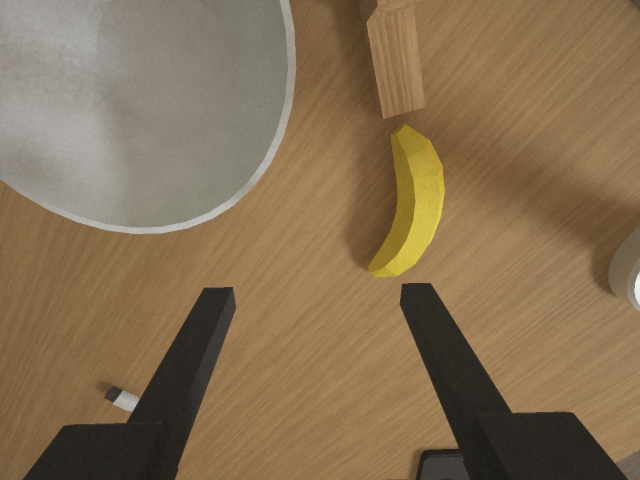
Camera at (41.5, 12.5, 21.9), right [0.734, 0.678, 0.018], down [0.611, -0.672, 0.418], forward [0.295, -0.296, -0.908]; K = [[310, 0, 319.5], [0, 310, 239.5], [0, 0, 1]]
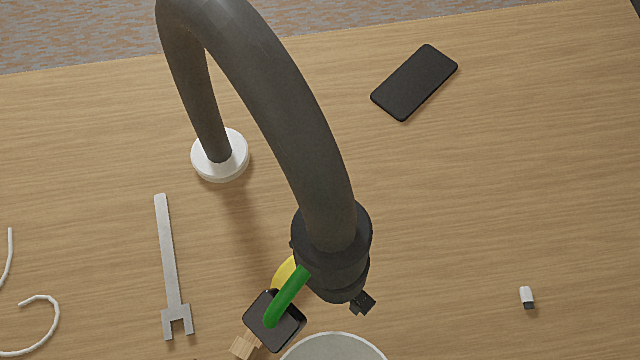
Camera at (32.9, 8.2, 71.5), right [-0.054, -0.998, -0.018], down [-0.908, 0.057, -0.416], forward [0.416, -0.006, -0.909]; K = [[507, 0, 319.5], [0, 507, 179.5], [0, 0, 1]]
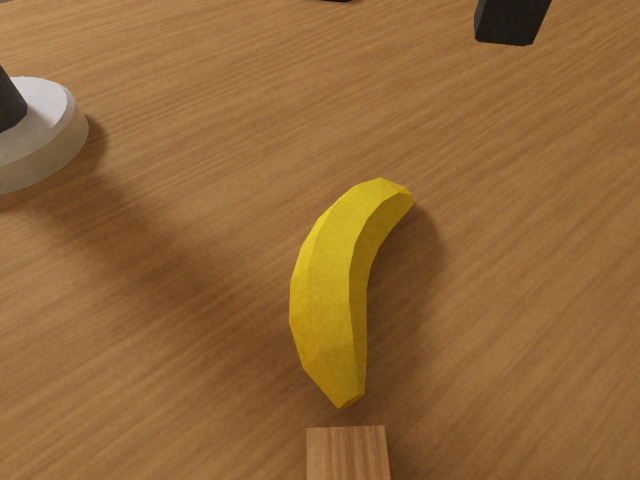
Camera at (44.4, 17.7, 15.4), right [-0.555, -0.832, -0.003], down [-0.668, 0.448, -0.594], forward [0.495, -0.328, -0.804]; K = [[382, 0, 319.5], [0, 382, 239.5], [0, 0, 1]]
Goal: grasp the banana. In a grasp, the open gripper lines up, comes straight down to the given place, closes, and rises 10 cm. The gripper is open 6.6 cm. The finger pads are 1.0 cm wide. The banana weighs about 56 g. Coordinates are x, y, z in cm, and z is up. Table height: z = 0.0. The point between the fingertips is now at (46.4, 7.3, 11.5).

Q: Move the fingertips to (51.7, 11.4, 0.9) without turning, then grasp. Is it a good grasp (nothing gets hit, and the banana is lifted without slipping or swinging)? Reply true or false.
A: true

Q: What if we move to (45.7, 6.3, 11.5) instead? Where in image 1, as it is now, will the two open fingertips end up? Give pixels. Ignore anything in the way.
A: (206, 300) and (370, 297)

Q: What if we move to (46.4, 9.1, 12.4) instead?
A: (260, 279) and (445, 275)
